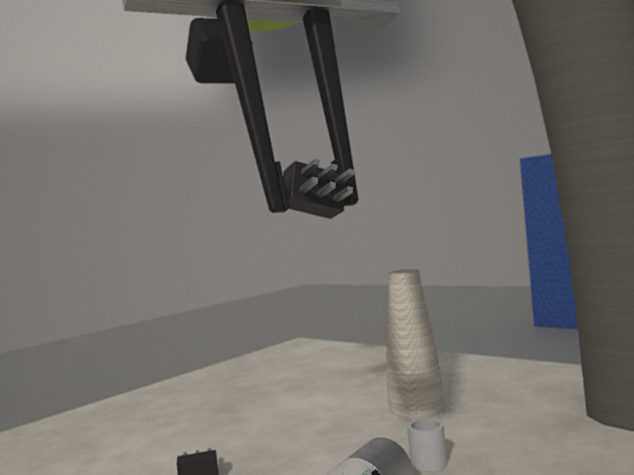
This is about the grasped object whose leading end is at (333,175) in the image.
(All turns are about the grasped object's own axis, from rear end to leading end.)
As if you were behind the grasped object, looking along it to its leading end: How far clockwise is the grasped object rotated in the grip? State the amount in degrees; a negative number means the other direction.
-19

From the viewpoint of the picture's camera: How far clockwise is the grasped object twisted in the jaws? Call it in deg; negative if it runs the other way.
19

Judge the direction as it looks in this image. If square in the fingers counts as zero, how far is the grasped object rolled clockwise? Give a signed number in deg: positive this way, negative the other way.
19

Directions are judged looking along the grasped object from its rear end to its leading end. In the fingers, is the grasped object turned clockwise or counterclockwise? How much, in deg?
counterclockwise, 19°
